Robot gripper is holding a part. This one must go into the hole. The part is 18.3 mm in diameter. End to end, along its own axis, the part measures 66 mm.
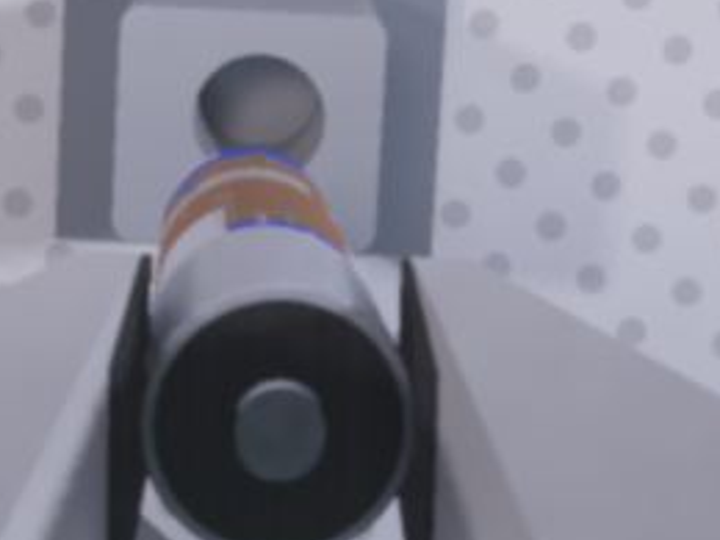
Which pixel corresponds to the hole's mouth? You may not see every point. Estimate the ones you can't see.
[258, 119]
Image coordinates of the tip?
[246, 232]
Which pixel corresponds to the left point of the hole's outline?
[192, 119]
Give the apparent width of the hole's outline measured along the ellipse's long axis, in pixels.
133
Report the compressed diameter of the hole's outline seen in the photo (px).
129
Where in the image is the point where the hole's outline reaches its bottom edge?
[259, 184]
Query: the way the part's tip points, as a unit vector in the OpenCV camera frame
[-0.05, 0.00, 1.00]
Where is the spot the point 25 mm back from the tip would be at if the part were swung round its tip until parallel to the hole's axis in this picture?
[242, 311]
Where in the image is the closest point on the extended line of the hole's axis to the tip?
[255, 234]
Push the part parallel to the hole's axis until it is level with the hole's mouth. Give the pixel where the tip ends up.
[252, 117]
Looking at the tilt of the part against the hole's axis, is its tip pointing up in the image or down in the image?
Down
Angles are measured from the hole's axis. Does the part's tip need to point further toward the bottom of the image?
No
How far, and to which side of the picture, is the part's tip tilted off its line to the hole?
3° to the left
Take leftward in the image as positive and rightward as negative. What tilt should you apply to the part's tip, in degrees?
-3°
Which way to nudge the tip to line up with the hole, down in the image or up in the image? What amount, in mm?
0.3 mm down
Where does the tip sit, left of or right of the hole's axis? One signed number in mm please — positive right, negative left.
-1.0
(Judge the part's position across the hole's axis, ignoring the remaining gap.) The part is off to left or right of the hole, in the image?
Left
